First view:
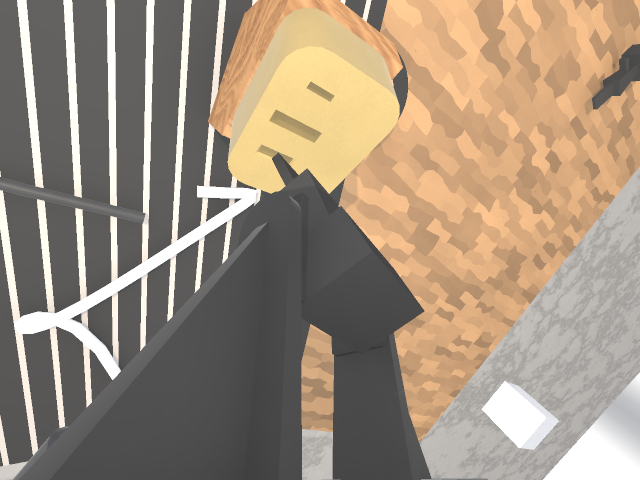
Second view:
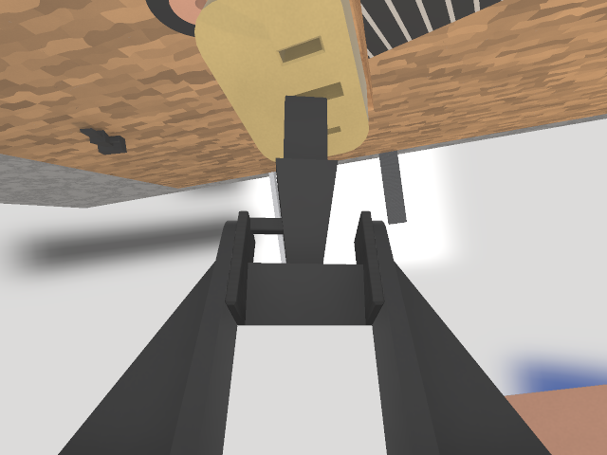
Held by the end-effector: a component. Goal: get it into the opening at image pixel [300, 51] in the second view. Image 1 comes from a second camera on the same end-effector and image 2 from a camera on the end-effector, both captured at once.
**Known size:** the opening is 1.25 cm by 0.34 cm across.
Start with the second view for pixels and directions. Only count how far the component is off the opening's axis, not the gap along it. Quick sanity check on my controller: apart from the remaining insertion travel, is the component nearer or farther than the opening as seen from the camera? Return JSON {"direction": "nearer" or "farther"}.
{"direction": "farther"}
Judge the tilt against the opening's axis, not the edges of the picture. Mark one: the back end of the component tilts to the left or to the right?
right
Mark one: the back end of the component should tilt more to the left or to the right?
left
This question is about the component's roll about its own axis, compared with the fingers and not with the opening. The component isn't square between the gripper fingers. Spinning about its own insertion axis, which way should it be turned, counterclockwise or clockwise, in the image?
counterclockwise
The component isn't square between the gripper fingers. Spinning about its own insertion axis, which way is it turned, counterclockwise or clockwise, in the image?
clockwise
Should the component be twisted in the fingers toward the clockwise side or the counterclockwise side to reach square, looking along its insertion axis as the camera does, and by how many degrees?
the counterclockwise side, 4 degrees
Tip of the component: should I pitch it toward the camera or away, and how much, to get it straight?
Away, 21°
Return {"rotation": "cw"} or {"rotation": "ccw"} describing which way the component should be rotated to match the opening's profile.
{"rotation": "ccw"}
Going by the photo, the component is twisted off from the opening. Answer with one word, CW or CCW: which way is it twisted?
CW
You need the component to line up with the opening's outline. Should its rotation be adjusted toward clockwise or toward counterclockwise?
It should be adjusted toward counterclockwise.
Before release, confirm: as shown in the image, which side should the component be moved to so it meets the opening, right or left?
Left
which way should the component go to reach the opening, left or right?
left
